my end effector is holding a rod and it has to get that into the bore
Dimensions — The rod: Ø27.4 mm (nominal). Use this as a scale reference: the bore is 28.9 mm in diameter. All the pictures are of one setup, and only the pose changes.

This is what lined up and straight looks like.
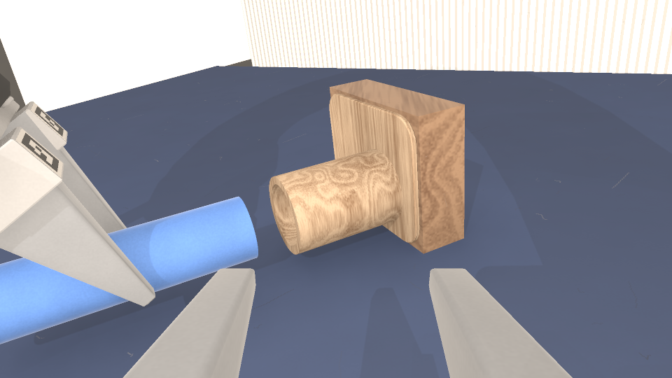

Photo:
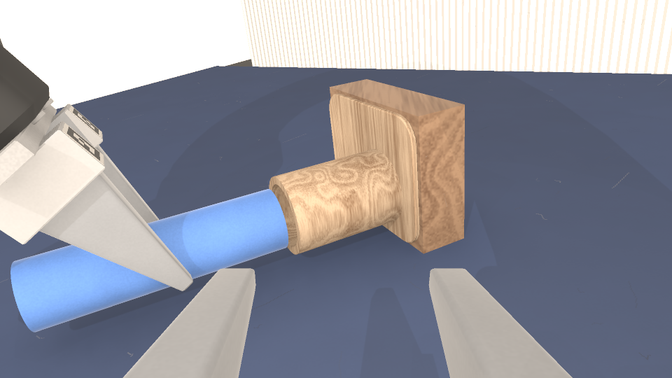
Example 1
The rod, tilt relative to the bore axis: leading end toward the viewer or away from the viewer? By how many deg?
0°
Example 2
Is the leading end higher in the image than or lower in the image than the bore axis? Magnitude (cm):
0.0 cm
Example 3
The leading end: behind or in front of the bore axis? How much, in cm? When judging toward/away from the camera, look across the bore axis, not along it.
0.4 cm behind
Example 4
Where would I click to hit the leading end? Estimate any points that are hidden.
(276, 218)
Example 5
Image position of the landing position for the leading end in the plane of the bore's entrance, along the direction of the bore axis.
(282, 216)

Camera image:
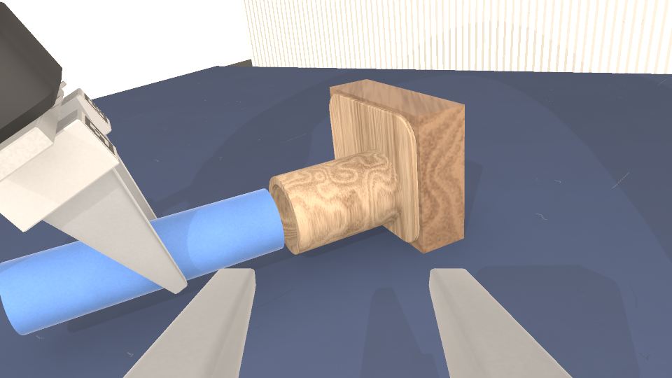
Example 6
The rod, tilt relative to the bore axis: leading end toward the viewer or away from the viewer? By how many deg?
0°
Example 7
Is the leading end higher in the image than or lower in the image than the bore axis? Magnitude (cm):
0.0 cm
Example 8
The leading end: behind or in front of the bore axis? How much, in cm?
0.0 cm
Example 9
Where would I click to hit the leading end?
(272, 218)
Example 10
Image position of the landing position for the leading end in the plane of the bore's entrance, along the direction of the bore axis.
(283, 215)

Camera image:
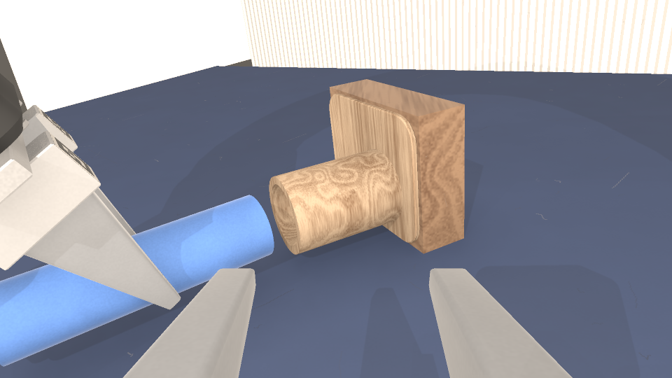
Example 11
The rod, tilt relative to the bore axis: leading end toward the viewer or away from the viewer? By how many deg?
7° away
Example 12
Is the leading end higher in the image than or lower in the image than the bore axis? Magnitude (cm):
0.1 cm lower
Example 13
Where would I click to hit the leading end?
(258, 225)
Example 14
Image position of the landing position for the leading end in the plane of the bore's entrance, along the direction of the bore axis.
(284, 217)

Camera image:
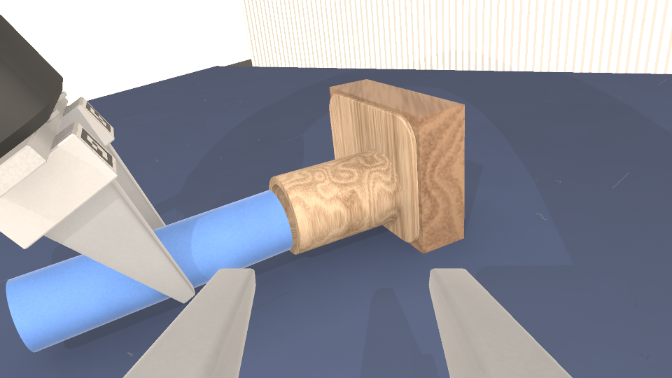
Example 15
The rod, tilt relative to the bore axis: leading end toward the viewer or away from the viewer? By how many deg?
1° away
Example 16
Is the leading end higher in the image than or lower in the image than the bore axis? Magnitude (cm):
0.1 cm lower
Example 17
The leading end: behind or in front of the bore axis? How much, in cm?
0.2 cm in front
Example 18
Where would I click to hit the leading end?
(278, 220)
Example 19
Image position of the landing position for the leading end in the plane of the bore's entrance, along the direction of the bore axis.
(285, 217)

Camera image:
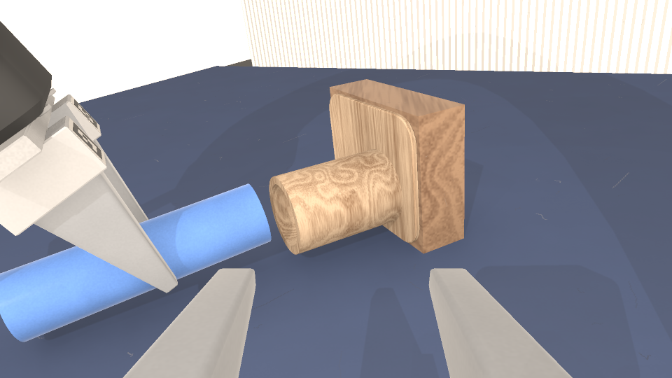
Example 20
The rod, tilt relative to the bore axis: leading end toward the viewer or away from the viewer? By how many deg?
3° toward
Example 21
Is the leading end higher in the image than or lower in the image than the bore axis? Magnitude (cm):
0.5 cm higher
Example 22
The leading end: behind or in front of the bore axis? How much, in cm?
0.5 cm behind
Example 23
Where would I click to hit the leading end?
(258, 212)
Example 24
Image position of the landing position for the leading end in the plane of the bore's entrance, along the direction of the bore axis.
(278, 206)

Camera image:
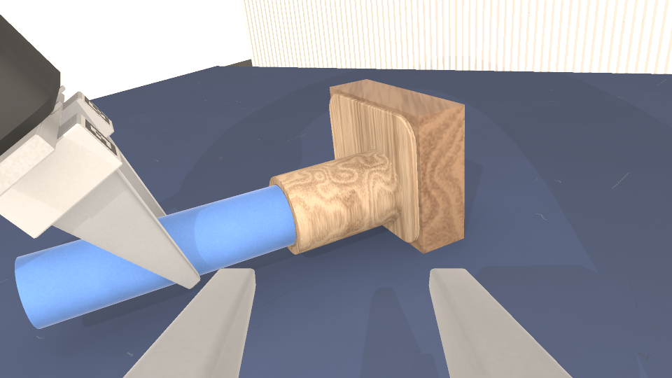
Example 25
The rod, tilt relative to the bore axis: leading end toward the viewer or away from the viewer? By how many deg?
0°
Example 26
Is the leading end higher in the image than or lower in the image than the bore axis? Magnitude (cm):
0.0 cm
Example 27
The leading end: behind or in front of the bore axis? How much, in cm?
0.0 cm
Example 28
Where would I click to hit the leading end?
(283, 214)
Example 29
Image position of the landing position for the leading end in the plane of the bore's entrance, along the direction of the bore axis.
(283, 214)

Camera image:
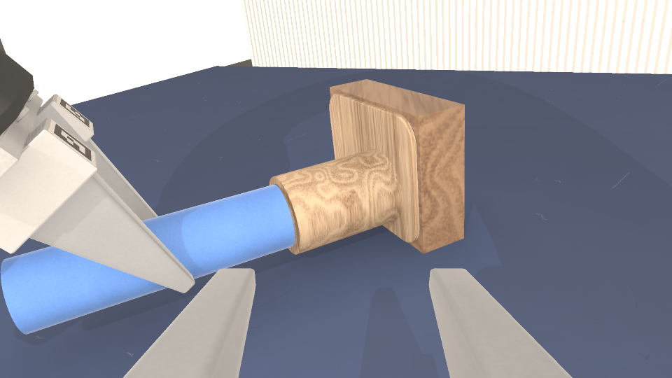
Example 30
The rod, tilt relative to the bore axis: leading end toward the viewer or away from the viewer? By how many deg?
1° toward
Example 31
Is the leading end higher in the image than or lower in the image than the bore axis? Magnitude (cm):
0.0 cm
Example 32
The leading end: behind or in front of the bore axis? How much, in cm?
0.8 cm in front
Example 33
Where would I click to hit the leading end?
(282, 215)
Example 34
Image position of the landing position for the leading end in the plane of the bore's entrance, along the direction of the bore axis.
(288, 213)
